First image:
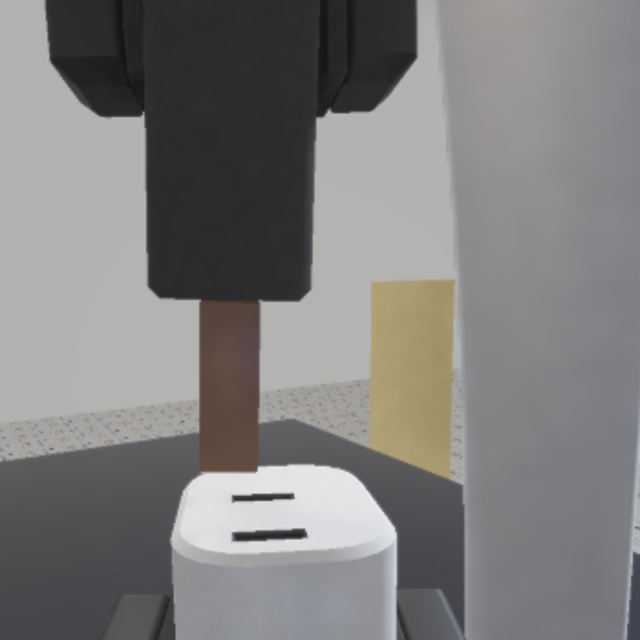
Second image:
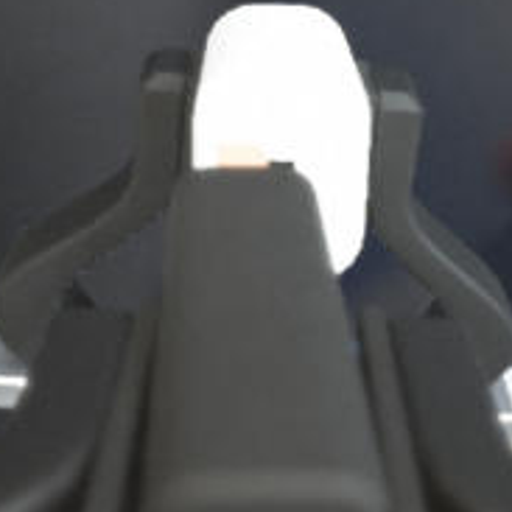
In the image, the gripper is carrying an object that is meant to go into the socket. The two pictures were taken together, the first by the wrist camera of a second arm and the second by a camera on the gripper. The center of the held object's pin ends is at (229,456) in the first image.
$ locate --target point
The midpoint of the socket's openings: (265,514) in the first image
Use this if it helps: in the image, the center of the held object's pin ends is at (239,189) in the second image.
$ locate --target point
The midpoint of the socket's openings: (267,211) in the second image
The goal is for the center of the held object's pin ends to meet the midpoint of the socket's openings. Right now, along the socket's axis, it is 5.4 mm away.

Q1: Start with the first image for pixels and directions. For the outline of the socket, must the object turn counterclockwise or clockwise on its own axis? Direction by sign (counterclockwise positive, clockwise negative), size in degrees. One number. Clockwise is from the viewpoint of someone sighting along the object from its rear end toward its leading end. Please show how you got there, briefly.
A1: Across its leading end, its midline runs from (202,456) to (255,456)
Matched to the socket, that would run from (202,456) to (255,456)
So it's rolled about 0°
Answer: 0
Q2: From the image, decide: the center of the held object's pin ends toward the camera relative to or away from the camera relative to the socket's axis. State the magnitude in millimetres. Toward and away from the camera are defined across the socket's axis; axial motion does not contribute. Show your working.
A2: The first image: leading end at (229,456), socket at (265,514)
The second image: leading end at (239,189), socket at (267,211)
Let g be the gap along the axis, d the offset away from the first image's camera, and s the offset to the right in the first image
s ≈ -4.0 mm
In the first image it looks 6.9 mm out along the axis: 0.95 g + 0.33 d + 0.01 s = 6.9
In the second image it looks -2.9 mm out along the axis: 0.43 g - 0.9 d + 0.07 s = -2.9
Solving: g = 5.4 mm, d = 5.5 mm
Answer: Away, 5.5 mm
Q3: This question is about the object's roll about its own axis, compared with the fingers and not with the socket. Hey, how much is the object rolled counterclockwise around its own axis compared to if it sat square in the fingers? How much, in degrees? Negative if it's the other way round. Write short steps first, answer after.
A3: Across its leading end, its midline runs from (202,456) to (255,456)
Square in the fingers, that would run from (202,456) to (255,456)
So it's rolled about 0°
Answer: 0
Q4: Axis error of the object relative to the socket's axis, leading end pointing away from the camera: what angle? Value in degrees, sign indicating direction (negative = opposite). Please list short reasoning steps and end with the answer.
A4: If it were straight, the object would be seen about 76° from end-on
It's seen about 74° from end-on
Its rear end leans 76 - 74 = 2° toward the camera, so its leading end points away from the camera
Answer: 2
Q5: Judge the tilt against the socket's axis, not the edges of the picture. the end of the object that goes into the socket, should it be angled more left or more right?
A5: right
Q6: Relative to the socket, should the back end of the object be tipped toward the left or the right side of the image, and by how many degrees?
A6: Toward the left side, 2 degrees
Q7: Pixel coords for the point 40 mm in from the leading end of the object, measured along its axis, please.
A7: (231,98)
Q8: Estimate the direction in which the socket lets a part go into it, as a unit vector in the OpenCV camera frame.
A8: [0.02, 0.99, 0.13]
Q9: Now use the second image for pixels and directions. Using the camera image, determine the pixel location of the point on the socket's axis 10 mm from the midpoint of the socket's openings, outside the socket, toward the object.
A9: (268,244)
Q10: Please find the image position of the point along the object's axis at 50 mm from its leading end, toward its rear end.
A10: (254,464)
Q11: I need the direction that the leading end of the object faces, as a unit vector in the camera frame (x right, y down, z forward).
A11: [-0.05, -0.29, 0.96]
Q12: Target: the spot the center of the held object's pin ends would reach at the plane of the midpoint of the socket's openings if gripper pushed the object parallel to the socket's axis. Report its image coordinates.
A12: (239,173)
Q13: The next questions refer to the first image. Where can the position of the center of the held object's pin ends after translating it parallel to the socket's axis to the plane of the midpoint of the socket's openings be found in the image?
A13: (230,500)
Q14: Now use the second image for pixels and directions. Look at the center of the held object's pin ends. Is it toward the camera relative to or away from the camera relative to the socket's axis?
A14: Toward
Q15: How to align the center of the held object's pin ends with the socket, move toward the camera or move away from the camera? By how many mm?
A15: Away, 5.6 mm
